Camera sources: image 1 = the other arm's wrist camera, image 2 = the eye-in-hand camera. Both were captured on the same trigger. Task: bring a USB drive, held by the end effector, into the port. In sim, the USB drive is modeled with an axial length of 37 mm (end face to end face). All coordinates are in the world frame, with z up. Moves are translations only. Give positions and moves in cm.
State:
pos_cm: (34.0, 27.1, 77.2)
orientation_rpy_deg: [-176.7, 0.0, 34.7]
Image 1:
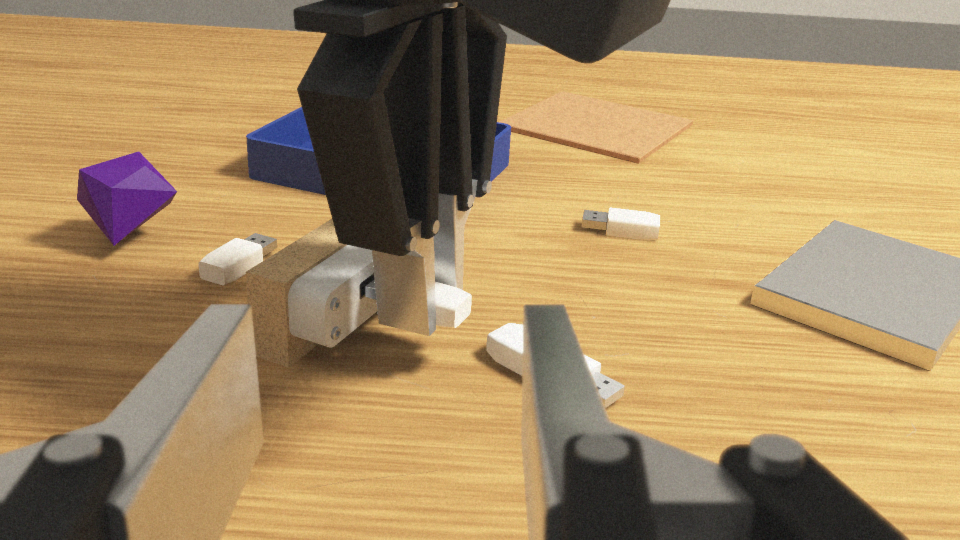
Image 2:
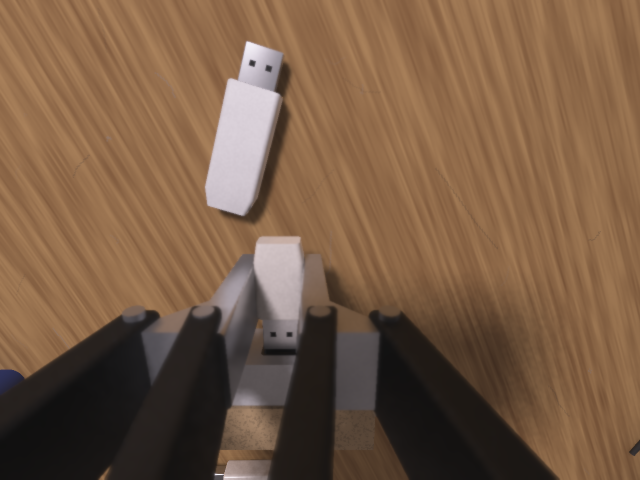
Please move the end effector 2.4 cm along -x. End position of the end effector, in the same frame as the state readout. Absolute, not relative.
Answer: (31.6, 27.1, 77.2)
